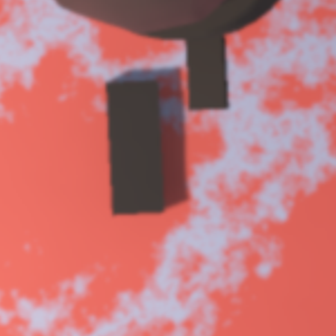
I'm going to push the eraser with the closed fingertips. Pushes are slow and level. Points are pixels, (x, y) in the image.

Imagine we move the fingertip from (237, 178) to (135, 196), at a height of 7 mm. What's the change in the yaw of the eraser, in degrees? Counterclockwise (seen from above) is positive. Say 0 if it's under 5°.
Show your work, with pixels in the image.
In the image, it goes mostly left.
The center of mass is at (135, 146).
The push's line passes below the center of mass.
Pushing left, below the center of mass, turns it clockwise.
Answer: -34
